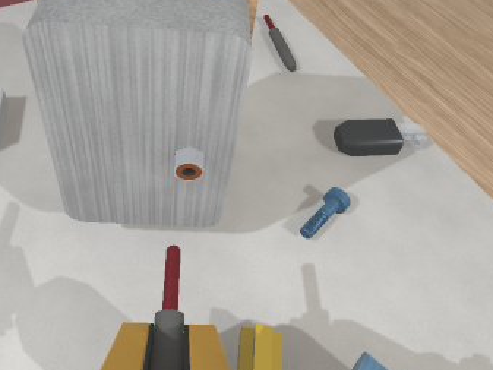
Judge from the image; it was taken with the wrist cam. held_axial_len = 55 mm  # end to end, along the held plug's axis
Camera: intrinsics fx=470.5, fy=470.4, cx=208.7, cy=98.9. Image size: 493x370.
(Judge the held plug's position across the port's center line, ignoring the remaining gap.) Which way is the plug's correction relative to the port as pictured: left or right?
Right
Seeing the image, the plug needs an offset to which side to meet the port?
The right
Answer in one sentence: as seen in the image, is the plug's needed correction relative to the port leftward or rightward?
Its needed correction is rightward.
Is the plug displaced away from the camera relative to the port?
No
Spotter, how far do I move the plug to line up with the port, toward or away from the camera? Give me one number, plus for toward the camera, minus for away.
-2.0 mm
